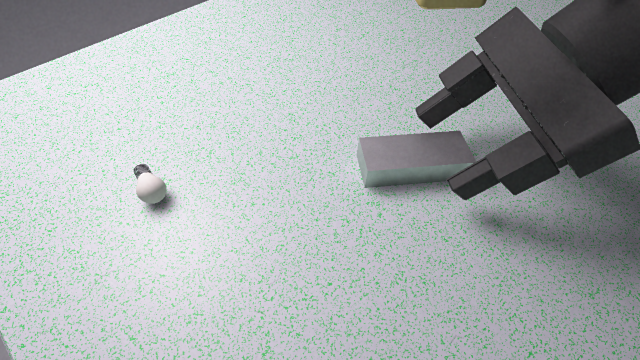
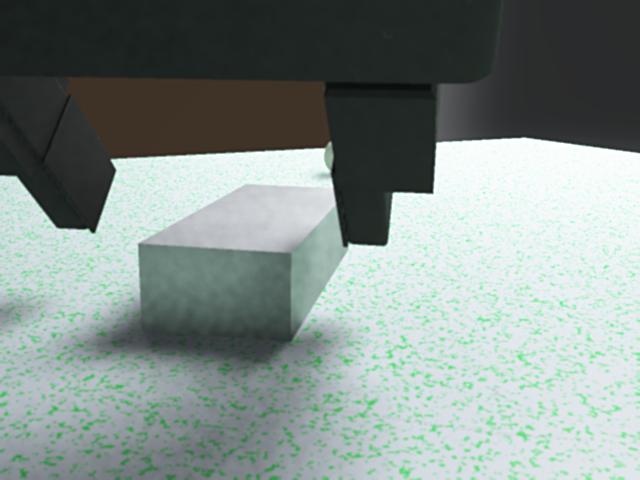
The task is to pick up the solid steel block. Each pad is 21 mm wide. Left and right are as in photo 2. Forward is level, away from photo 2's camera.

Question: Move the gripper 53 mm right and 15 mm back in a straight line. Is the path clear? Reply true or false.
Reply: false
